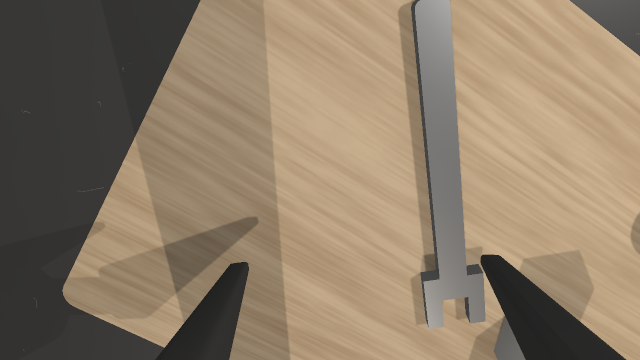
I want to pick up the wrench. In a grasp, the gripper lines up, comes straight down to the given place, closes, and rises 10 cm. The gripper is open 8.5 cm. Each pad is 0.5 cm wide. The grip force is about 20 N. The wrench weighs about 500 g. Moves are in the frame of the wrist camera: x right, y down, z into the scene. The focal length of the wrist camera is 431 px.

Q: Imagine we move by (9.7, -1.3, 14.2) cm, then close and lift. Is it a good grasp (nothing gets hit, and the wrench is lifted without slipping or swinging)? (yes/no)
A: yes
